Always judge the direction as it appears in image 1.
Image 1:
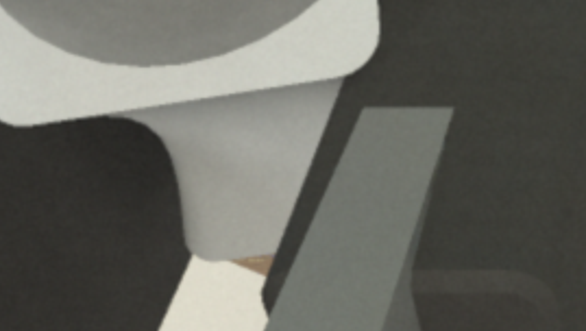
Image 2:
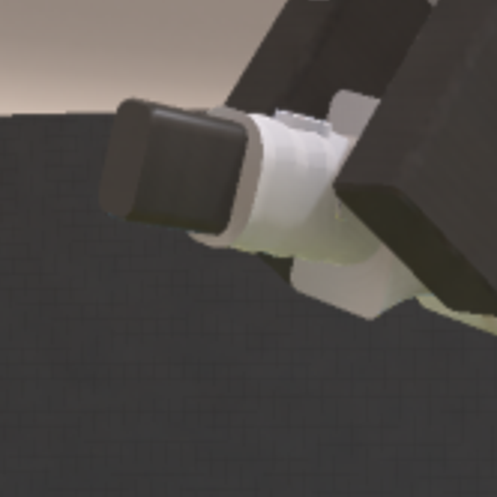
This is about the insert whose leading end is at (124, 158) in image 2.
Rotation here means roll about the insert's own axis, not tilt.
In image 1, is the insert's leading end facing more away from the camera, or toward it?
Away
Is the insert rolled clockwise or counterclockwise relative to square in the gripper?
Counterclockwise
